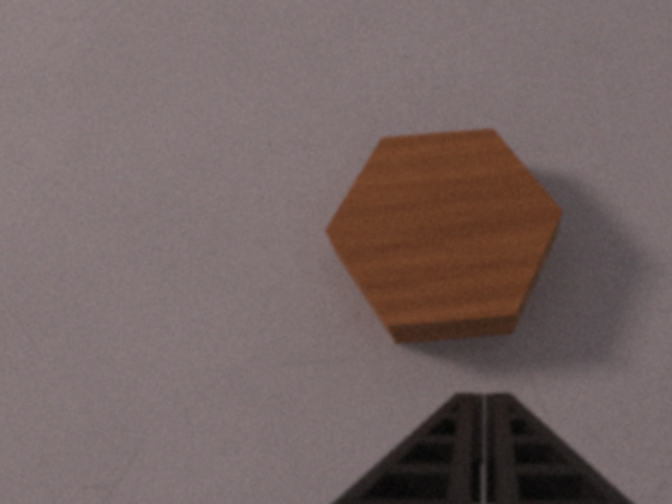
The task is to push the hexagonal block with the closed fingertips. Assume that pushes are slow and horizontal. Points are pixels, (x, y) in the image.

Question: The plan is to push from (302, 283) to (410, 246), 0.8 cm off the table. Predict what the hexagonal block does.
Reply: It slides along with almost no turn.
